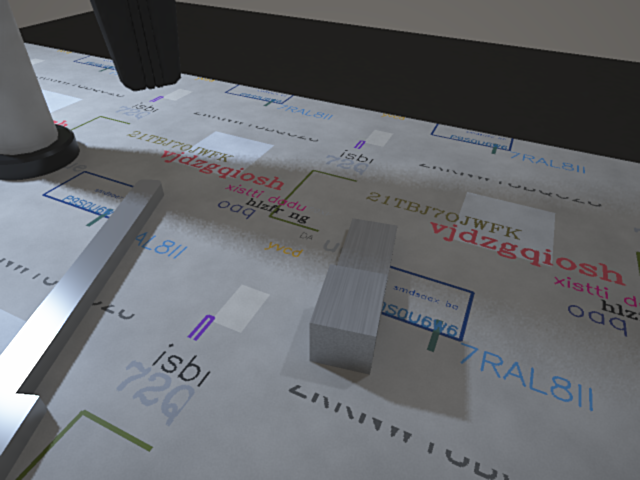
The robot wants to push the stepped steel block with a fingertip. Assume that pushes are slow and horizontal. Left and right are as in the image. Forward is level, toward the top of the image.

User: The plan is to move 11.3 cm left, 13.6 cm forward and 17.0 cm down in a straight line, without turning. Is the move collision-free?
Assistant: No
